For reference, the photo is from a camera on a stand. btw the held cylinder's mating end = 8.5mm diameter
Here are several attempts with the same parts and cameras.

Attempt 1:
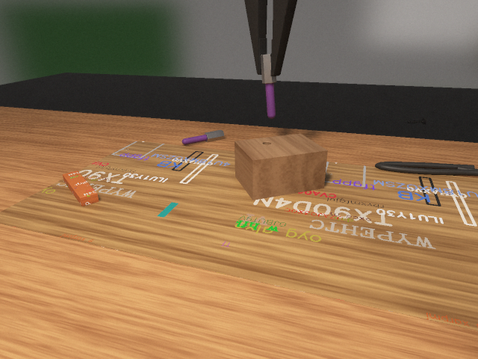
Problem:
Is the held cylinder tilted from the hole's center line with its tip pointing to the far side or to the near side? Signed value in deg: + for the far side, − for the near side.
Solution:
-4
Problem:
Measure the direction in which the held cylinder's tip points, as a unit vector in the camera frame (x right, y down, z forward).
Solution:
[0.09, 0.94, 0.34]
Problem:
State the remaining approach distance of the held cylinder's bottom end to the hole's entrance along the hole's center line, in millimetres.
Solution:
24.6 mm

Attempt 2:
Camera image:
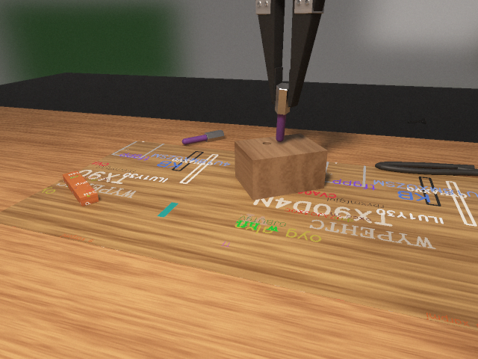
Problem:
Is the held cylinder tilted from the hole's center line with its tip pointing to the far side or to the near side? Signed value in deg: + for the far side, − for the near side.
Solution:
18
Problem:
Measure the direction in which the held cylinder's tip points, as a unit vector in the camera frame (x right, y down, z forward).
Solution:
[0.01, 0.74, 0.68]
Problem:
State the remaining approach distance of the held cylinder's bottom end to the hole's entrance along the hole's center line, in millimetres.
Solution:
2.3 mm

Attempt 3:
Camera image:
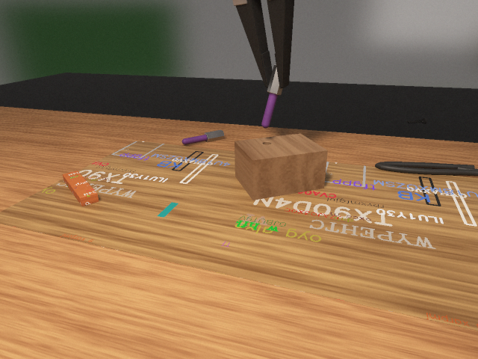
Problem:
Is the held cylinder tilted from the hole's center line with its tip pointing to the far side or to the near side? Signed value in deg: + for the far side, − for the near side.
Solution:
-9
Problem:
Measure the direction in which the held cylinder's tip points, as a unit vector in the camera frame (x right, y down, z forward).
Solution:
[-0.24, 0.93, 0.28]
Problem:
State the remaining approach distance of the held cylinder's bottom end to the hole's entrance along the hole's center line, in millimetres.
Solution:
15.4 mm

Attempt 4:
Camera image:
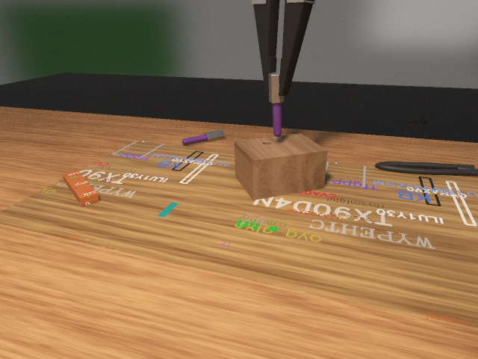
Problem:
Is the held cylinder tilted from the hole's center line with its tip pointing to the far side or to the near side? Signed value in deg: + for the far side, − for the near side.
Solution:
2
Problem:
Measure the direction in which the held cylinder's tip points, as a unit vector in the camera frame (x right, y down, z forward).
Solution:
[0.07, 0.90, 0.44]
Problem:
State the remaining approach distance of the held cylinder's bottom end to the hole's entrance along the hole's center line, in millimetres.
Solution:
8.4 mm

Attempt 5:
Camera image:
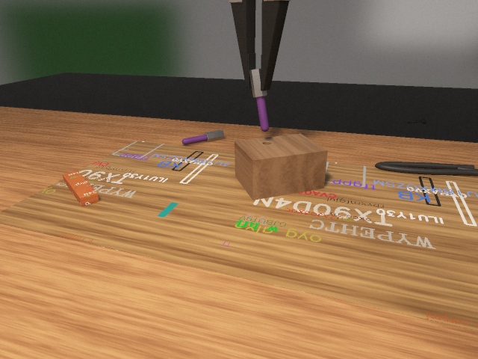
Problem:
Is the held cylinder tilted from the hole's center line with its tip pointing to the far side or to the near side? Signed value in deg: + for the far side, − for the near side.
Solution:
-10
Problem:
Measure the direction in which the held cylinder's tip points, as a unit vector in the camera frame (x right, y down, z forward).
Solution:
[0.16, 0.95, 0.25]
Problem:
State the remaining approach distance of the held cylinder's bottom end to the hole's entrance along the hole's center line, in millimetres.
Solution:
11.9 mm

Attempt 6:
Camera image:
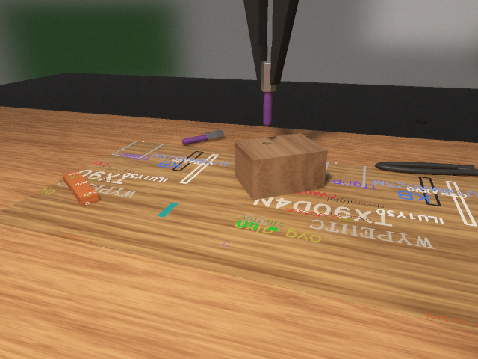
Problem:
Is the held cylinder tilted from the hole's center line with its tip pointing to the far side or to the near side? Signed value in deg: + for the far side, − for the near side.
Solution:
0
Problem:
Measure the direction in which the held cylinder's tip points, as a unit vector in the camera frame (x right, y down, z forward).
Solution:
[0.01, 0.91, 0.42]
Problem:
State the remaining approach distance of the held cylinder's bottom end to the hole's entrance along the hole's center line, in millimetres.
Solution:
18.0 mm

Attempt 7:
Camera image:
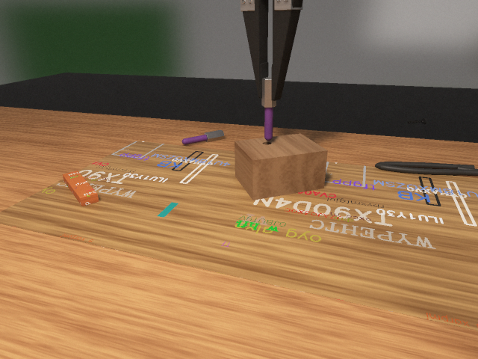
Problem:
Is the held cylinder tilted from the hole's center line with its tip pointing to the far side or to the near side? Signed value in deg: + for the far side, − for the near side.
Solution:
1
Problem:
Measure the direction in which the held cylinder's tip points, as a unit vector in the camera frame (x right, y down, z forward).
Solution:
[0.01, 0.90, 0.43]
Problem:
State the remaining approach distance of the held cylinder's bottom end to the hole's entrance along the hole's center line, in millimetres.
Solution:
3.4 mm

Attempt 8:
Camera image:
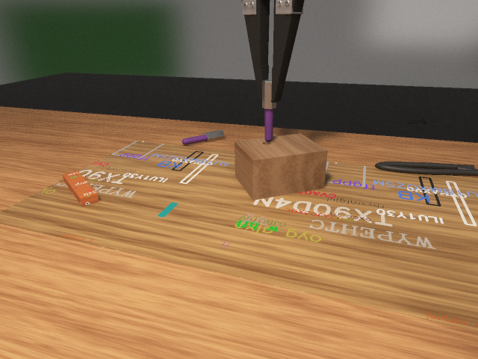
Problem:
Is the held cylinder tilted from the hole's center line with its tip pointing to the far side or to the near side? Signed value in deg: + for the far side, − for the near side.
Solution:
0
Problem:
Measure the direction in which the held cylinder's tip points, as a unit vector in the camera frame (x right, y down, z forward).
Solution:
[0.02, 0.91, 0.42]
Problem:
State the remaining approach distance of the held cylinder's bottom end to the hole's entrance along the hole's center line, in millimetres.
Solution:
0.2 mm
